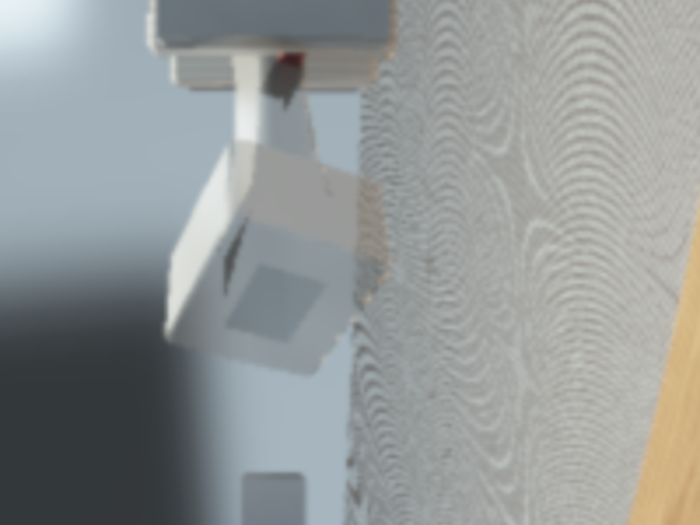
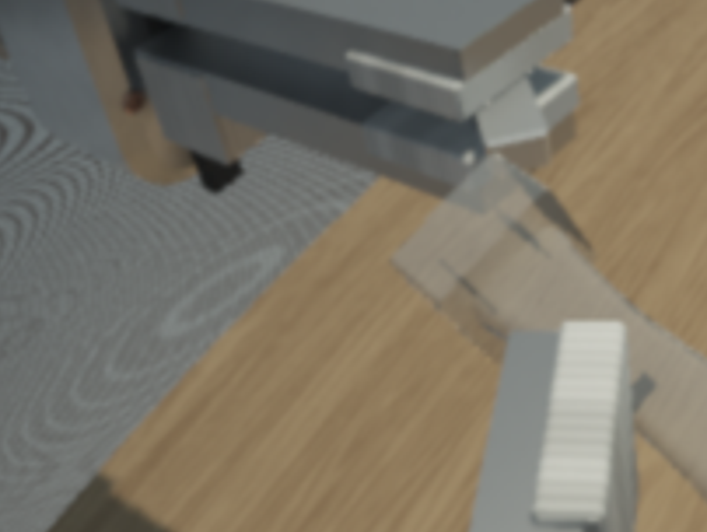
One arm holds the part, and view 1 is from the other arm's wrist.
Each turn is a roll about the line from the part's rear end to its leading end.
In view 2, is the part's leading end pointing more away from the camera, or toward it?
away
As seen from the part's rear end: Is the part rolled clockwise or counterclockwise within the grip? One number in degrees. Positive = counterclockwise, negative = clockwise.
+24
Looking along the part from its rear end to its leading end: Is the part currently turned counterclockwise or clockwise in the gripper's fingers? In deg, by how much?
counterclockwise, 24 degrees
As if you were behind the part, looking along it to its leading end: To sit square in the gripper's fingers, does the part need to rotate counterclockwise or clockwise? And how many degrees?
clockwise, 24 degrees
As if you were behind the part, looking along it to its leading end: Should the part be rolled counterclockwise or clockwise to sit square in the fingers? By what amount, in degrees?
clockwise, 24 degrees
